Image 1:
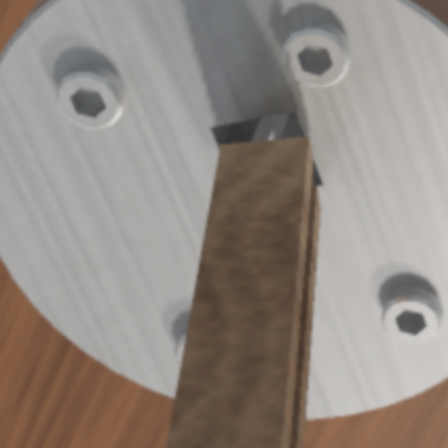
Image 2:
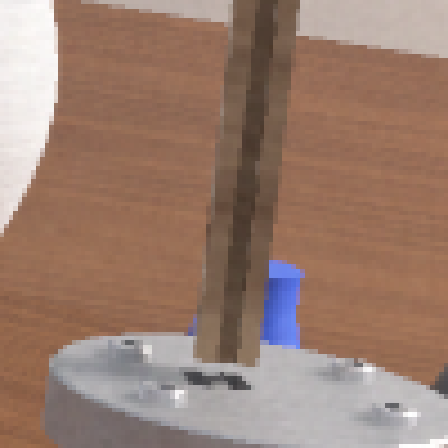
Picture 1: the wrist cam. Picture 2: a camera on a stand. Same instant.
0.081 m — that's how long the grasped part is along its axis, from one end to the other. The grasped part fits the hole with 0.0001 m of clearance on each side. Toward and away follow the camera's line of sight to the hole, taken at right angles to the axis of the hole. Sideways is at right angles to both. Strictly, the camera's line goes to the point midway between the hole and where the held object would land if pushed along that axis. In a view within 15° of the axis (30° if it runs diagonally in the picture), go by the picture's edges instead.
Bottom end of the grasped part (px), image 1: (271, 177)
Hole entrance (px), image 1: (267, 156)
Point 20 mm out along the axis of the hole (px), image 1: (209, 303)
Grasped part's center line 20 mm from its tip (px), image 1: (253, 321)
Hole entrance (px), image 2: (215, 379)
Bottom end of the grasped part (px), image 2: (224, 361)
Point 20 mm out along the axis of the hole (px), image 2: (241, 209)
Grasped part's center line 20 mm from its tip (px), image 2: (244, 187)
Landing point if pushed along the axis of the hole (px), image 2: (222, 379)
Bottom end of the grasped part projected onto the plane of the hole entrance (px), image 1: (276, 163)
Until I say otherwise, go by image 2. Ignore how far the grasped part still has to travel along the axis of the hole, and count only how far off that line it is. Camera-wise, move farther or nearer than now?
Nearer
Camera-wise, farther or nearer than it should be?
Farther
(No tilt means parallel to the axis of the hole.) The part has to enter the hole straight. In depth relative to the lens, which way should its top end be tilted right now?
Toward the lens
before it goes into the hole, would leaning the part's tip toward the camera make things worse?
yes
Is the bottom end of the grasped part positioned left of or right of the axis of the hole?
Right
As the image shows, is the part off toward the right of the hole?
Yes
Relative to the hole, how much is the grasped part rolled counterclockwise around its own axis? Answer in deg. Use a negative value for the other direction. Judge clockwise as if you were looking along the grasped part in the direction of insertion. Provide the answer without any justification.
-10
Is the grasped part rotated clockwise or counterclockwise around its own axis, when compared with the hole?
Clockwise
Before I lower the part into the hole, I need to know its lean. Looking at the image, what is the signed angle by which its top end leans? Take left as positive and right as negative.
2°
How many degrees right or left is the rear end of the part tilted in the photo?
2° left.
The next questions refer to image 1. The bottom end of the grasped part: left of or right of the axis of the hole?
Right
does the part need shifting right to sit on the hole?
no
